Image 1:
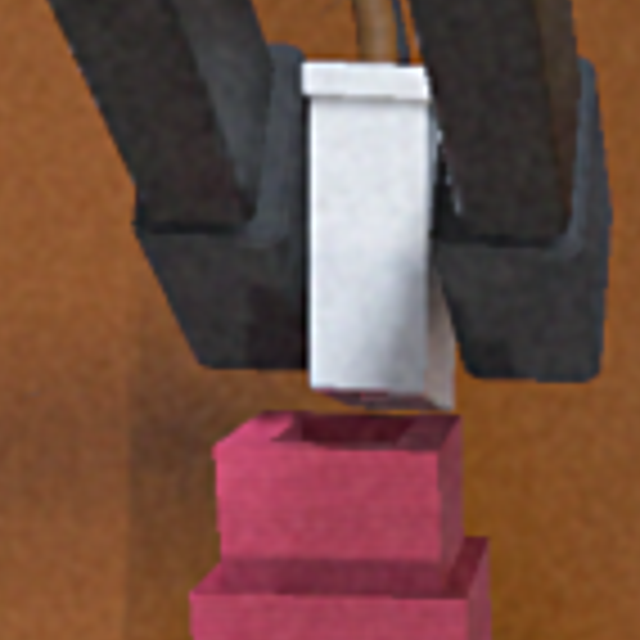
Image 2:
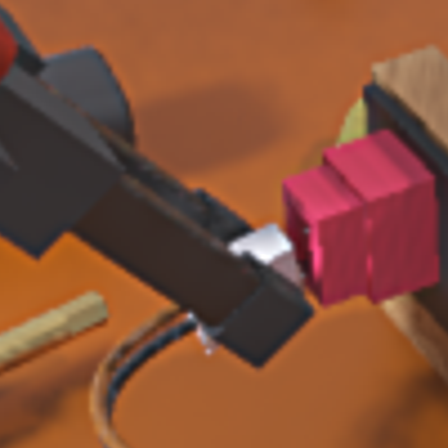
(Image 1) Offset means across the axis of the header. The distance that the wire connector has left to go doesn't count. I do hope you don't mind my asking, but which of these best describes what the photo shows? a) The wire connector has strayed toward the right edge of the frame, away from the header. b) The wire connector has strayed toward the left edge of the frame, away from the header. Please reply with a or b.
a

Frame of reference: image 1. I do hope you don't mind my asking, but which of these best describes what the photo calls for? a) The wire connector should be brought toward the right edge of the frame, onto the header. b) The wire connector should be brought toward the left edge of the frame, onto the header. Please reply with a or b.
b

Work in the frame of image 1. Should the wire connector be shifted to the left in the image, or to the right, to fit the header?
It should be shifted to the left.

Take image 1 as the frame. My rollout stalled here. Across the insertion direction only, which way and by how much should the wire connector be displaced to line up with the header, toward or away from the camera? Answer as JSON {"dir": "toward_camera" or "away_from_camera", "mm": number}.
{"dir": "toward_camera", "mm": 4.5}

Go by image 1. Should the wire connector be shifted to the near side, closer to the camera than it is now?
Yes

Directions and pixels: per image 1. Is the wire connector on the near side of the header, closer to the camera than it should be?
No

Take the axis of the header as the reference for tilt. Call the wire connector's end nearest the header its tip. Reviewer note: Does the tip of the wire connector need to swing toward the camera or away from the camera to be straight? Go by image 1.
The tip needs to swing 11° away from the camera.

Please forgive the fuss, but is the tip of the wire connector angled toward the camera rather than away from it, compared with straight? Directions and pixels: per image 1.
Yes

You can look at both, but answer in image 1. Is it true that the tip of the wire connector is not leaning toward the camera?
No

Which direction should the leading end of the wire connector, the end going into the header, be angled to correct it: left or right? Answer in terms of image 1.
right

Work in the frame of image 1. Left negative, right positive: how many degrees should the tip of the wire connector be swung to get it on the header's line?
2°

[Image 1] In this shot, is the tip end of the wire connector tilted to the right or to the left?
It's tilted to the left.
